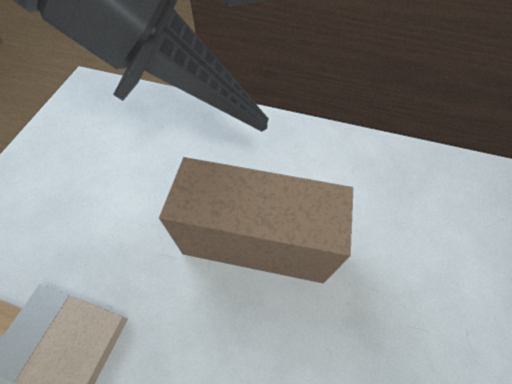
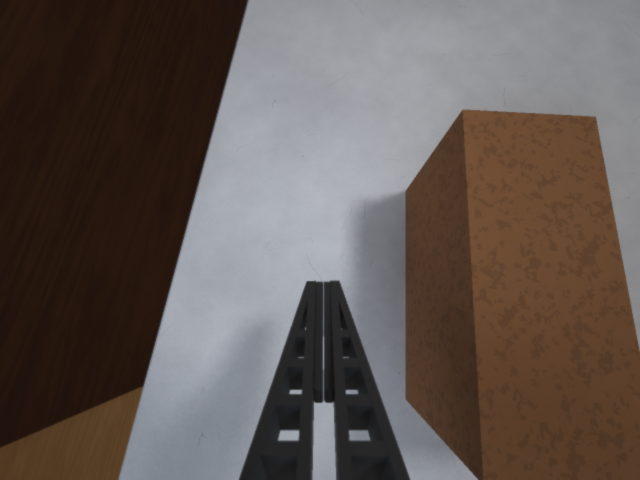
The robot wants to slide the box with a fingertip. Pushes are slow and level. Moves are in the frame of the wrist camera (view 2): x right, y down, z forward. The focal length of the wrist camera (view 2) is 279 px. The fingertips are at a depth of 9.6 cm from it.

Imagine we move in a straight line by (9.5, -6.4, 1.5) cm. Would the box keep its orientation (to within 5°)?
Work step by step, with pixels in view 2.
The push goes from (323, 287) to (562, 120).
In view 2, it goes mostly right.
The center of mass is at (483, 283). Projected to the push's height, it's at (532, 275).
The push's line passes above the center of mass.
Pushing right, above the center of mass, turns it clockwise.
Answer: No.

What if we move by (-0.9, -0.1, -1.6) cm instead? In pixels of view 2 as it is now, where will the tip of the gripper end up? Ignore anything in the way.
(290, 294)

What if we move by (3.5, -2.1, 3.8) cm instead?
(396, 229)

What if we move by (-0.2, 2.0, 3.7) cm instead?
(317, 315)

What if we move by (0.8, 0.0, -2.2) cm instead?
(352, 302)
